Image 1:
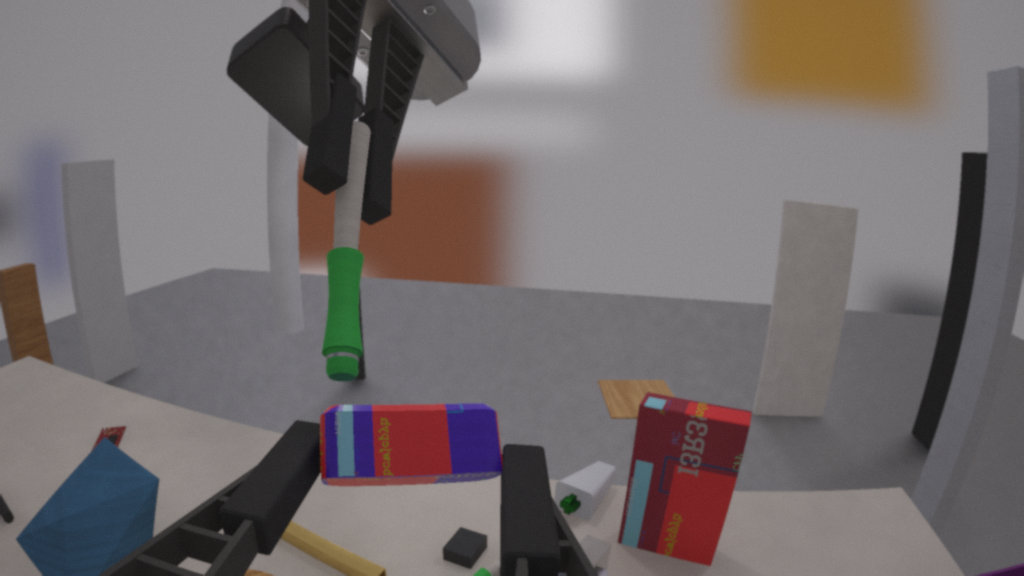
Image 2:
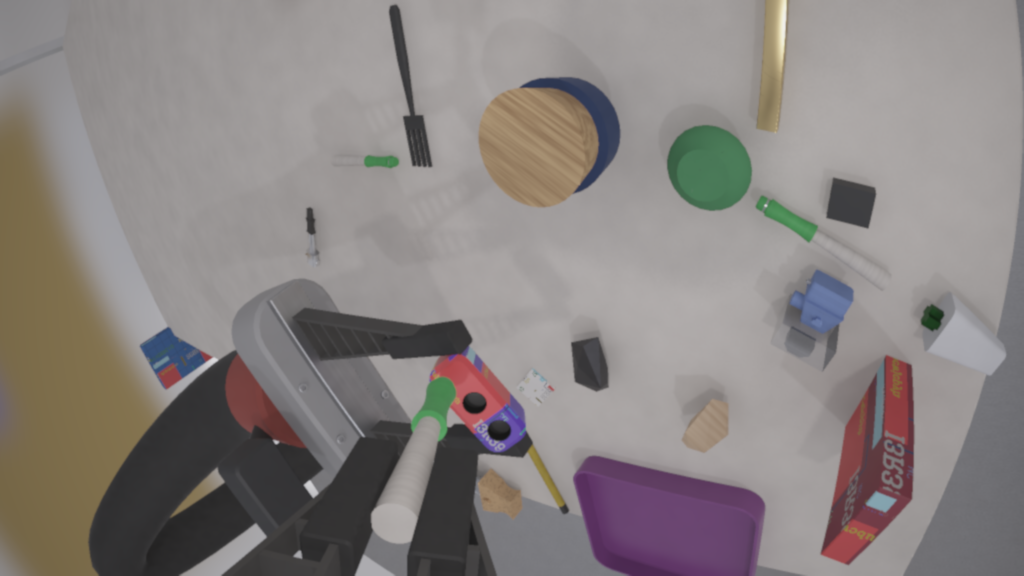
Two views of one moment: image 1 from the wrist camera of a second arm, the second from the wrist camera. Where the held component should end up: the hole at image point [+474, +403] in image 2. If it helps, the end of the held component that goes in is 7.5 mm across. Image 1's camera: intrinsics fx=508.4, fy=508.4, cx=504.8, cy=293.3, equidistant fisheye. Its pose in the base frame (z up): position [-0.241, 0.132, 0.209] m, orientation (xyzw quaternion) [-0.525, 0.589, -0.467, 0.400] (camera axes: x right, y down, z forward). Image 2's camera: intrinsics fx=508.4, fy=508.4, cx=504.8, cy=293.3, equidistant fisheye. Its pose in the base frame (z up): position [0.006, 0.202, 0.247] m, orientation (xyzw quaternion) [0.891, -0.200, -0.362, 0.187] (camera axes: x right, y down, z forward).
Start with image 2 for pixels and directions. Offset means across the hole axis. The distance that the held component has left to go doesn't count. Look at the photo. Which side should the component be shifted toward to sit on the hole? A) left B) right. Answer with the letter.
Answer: B

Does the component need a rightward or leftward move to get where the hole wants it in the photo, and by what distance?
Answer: Rightward, 11.7 mm

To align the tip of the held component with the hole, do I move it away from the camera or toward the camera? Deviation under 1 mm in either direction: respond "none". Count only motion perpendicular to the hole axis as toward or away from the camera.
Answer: Away
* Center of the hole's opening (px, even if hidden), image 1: (399, 412)
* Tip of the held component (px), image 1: (342, 377)
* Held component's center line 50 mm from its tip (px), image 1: (348, 202)
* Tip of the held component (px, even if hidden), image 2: (443, 386)
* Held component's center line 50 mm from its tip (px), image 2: (418, 457)
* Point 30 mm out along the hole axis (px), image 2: (468, 441)
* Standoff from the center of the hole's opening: 8.0 mm
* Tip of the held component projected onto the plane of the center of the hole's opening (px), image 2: (446, 378)
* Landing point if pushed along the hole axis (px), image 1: (342, 410)

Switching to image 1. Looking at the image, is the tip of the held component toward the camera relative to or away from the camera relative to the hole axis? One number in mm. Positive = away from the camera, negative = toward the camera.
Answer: -2.1

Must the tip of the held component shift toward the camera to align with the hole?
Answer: No
